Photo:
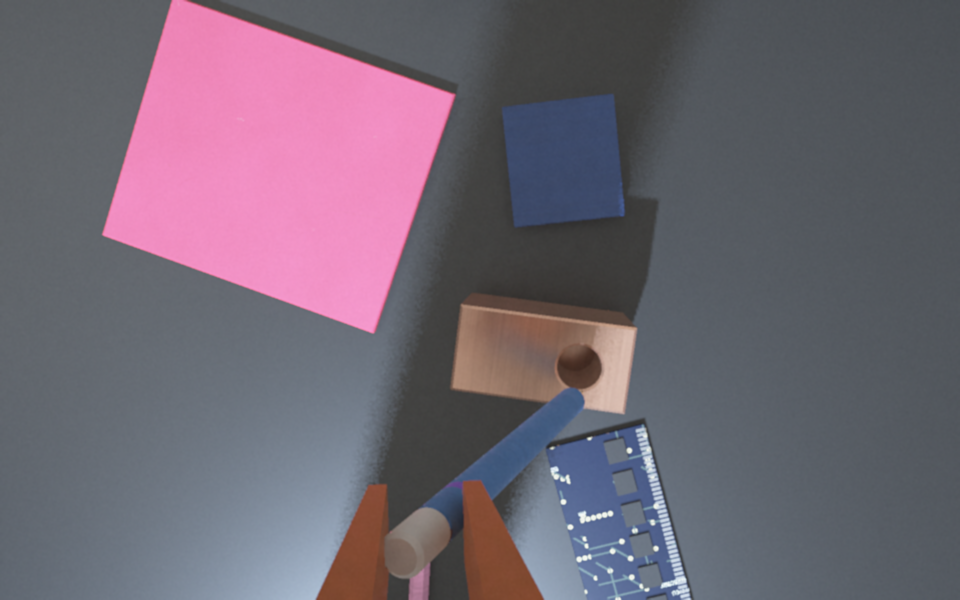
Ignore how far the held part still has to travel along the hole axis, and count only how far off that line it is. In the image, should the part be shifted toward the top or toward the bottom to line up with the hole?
Toward the top

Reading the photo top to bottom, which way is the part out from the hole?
Toward the bottom

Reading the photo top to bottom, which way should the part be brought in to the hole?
Toward the top

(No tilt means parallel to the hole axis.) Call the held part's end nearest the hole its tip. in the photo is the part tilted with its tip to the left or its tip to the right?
right

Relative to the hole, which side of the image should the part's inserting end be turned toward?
Left
